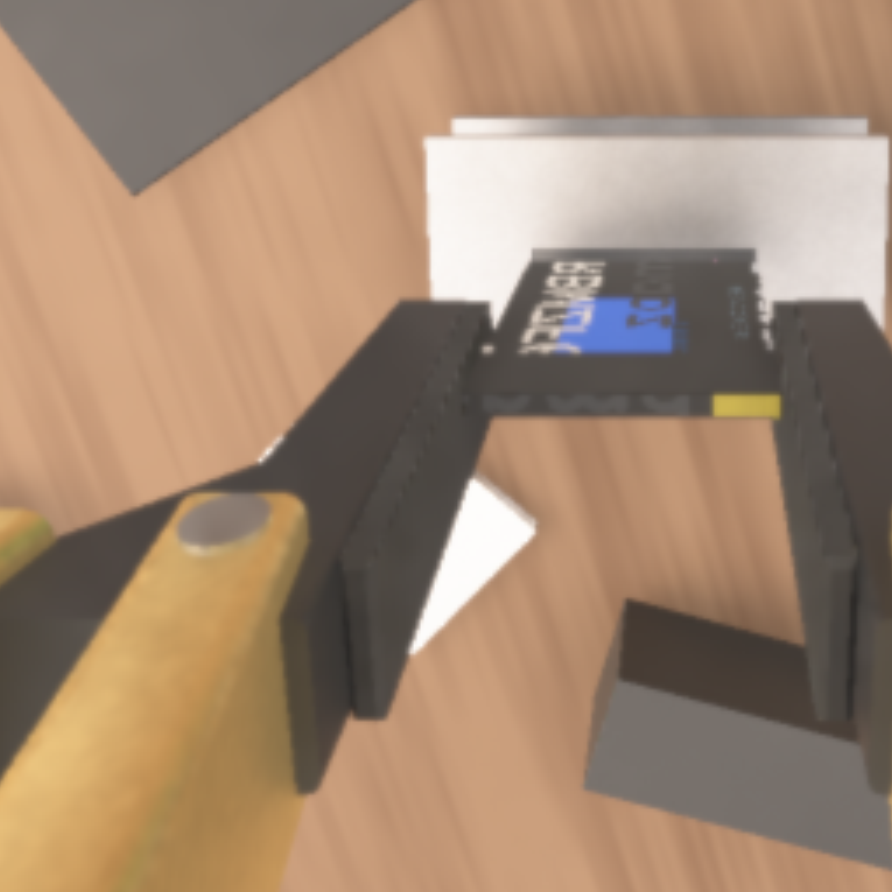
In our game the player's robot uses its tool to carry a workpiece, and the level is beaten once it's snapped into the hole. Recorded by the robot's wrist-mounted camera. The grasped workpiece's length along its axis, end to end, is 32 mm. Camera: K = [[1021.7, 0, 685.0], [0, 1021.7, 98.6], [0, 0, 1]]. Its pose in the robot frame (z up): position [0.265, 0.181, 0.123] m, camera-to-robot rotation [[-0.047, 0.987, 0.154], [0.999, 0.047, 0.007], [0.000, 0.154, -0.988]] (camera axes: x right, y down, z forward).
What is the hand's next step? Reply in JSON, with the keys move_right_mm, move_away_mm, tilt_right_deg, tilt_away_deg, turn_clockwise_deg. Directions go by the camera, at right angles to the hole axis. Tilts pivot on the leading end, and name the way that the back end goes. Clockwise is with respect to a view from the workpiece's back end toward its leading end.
{"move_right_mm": 0.0, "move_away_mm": 0.1, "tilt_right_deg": 0, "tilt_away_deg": 0, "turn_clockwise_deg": 0}
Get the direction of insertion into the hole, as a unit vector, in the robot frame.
[0.00, 0.00, -1.00]
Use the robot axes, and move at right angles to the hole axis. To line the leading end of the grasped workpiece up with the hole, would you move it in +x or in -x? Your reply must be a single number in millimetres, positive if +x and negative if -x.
0.1
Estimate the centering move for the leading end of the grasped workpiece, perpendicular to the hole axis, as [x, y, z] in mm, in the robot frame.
[0.1, 0.0, 0.0]
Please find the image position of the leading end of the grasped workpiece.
(642, 269)
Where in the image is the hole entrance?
(644, 260)
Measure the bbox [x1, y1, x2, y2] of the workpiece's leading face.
[529, 259, 756, 279]
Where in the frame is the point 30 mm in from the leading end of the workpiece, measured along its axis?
(623, 394)
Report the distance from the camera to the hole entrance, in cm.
11.3 cm
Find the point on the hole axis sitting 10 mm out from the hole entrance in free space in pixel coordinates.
(640, 291)
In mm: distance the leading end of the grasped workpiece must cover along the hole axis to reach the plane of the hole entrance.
3.5 mm
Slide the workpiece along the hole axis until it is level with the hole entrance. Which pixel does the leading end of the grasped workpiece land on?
(644, 259)
